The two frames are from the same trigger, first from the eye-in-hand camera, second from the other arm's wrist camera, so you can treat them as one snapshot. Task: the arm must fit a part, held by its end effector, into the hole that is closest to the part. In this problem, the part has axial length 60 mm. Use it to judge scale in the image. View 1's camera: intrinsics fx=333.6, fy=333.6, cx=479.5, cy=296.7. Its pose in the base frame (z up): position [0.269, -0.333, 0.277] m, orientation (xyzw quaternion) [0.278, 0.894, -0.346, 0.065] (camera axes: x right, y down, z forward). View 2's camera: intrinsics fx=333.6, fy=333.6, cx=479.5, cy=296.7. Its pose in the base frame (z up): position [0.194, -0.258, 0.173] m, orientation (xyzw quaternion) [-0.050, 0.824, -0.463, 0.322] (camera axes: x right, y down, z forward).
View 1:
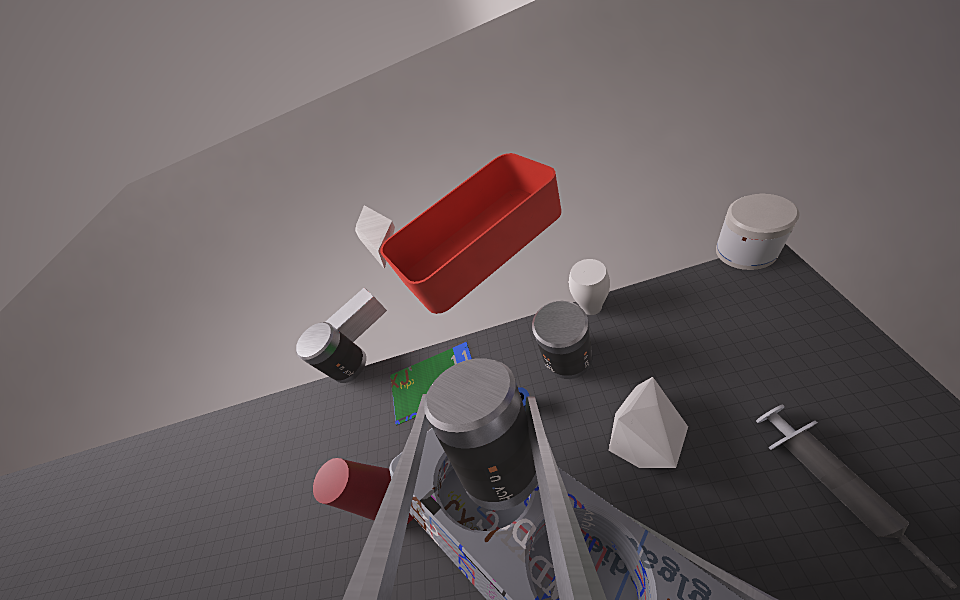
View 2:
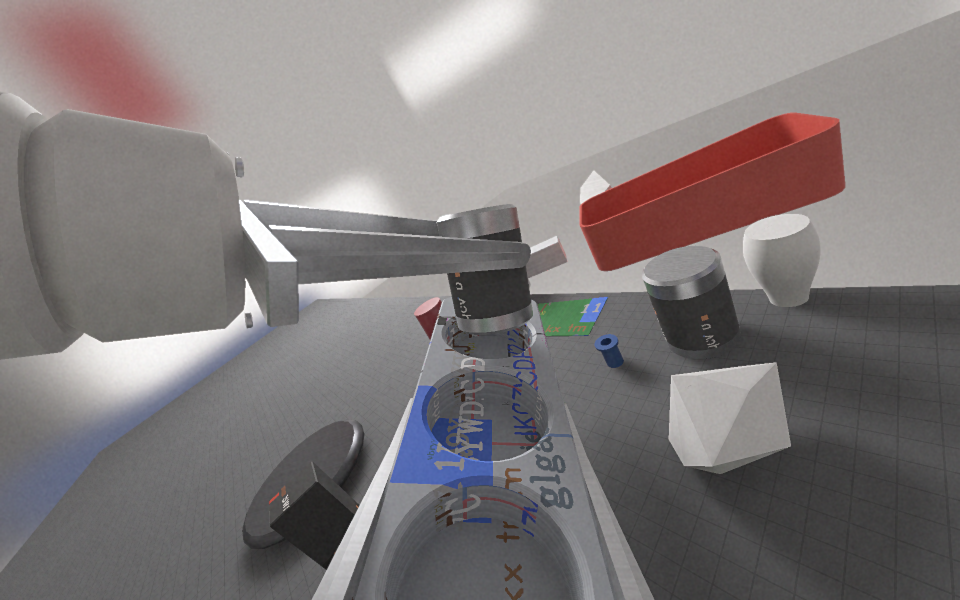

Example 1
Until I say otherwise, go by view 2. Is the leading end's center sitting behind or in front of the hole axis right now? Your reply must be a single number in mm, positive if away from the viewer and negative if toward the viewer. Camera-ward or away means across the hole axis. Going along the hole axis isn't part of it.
-8.3

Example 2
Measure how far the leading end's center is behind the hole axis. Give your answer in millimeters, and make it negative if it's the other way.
-8.3

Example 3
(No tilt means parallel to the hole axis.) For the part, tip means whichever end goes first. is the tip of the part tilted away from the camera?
no

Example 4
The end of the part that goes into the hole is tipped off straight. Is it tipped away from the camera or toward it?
toward

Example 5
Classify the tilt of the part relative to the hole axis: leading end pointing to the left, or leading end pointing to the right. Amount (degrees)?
12° right

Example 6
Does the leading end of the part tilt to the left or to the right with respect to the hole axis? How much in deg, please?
12° right
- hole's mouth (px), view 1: [484, 477]
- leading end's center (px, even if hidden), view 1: [502, 470]
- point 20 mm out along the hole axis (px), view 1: [485, 453]
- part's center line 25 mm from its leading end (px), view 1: [489, 439]
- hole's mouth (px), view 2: [488, 330]
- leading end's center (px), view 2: [495, 322]
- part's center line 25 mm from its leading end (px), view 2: [487, 278]
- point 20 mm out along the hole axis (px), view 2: [489, 300]
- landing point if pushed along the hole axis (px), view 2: [495, 338]
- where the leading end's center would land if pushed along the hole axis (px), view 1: [500, 482]

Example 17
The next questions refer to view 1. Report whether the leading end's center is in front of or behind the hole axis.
in front

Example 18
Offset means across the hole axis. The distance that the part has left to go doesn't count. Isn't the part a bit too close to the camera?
Yes
